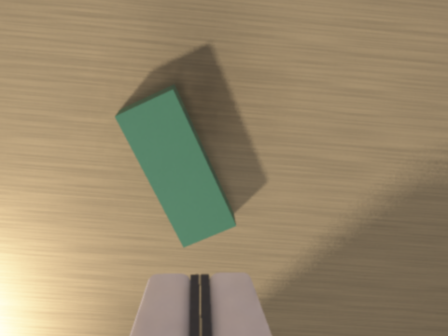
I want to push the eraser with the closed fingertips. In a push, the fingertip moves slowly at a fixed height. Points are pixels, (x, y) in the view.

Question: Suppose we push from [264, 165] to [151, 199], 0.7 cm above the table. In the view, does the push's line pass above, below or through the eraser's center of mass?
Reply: Below it

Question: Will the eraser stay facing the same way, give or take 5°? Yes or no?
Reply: No
